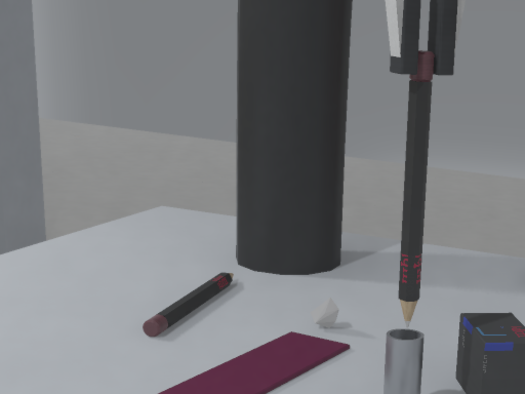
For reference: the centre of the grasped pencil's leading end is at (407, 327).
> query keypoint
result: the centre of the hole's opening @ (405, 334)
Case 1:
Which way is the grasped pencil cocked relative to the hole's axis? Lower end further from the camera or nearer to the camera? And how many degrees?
0°

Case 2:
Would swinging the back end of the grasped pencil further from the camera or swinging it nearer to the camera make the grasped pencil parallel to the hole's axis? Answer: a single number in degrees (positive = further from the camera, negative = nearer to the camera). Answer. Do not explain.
0

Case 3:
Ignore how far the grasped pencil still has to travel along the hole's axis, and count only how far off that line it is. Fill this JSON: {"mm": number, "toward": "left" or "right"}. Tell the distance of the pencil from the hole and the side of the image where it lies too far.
{"mm": 0.7, "toward": "right"}

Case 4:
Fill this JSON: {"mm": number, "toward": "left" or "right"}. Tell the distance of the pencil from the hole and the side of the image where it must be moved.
{"mm": 0.7, "toward": "left"}
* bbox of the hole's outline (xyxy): [389, 329, 421, 339]
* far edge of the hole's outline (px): (405, 329)
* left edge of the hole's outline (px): (389, 333)
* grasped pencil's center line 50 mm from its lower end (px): (413, 218)
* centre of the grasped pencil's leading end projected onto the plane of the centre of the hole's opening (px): (406, 335)
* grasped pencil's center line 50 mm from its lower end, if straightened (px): (413, 218)
